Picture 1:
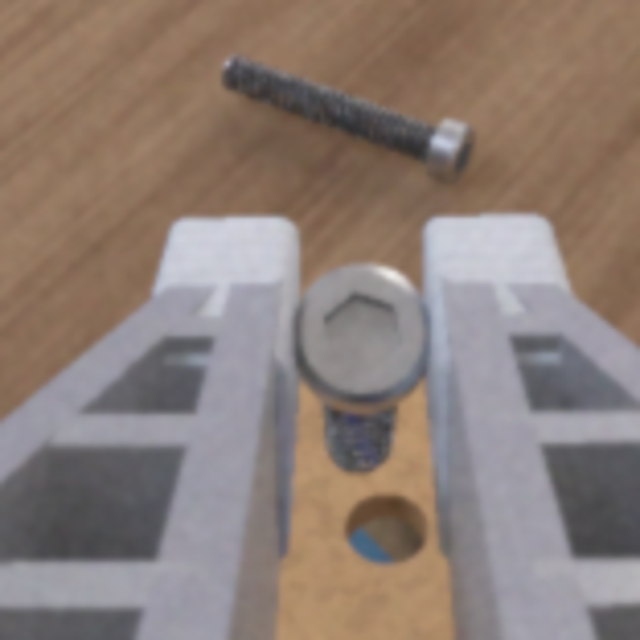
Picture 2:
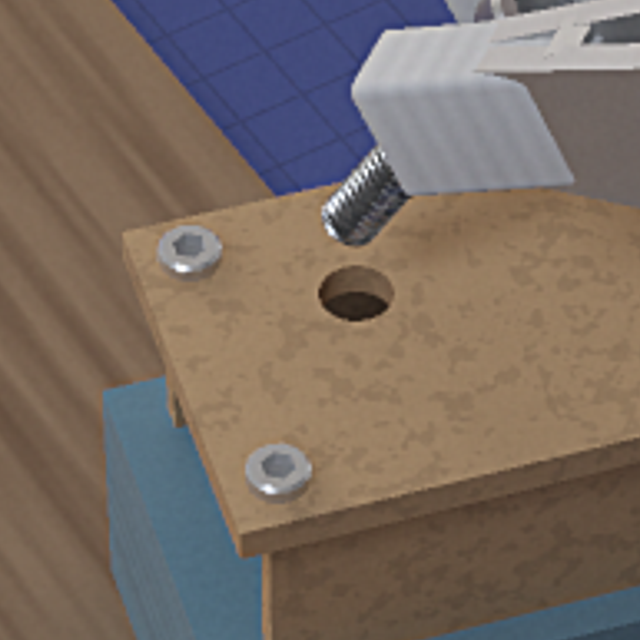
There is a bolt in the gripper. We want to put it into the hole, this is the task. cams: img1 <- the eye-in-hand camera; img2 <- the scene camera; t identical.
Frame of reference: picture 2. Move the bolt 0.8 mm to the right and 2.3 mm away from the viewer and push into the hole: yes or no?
No. Tilt the bolt's rear end 26° to the left and 11° away from the viewer, pivoting on its lower end. Then make that move, and slide it straight in.
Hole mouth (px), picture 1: [386, 528]
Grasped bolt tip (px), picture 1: [358, 440]
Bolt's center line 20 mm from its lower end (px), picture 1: [360, 393]
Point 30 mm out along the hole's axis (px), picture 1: [387, 301]
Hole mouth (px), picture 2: [356, 293]
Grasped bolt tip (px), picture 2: [347, 222]
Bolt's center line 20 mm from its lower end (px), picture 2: [439, 120]
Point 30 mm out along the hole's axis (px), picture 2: [356, 79]
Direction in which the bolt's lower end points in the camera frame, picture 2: [-0.46, 0.49, 0.74]
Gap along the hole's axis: 12.7 mm
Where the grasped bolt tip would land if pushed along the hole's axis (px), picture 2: [347, 310]
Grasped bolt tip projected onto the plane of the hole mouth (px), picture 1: [359, 529]

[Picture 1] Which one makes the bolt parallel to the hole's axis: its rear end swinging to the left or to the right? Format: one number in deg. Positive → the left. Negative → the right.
1
